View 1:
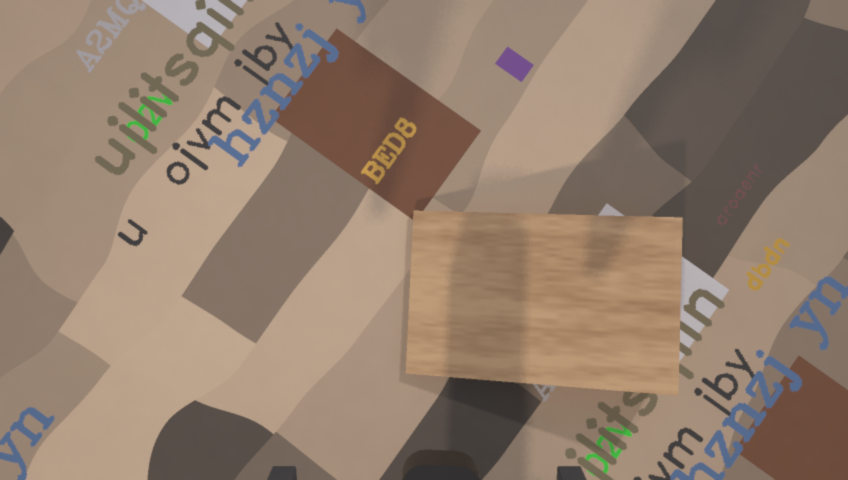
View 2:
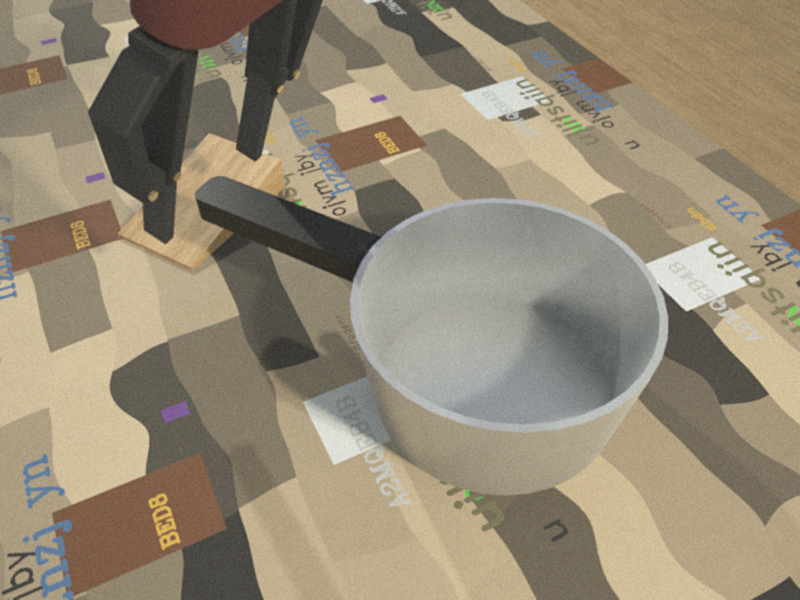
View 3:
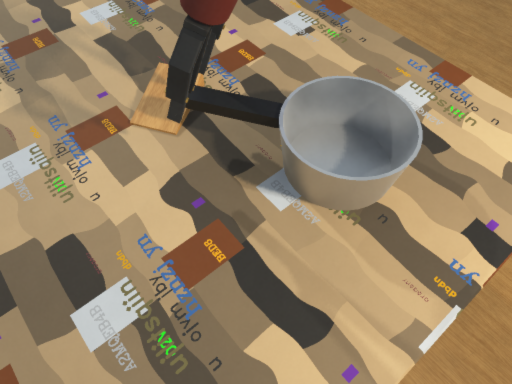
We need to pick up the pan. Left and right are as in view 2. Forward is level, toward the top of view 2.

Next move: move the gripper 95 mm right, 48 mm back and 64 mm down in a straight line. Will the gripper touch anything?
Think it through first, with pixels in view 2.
Path of the gripper's tip: (206, 190) to (390, 339)
Height above the table: 61 mm to -3 mm
After 92 mm, a finger hits the pan at (352, 300).
Answer: Yes
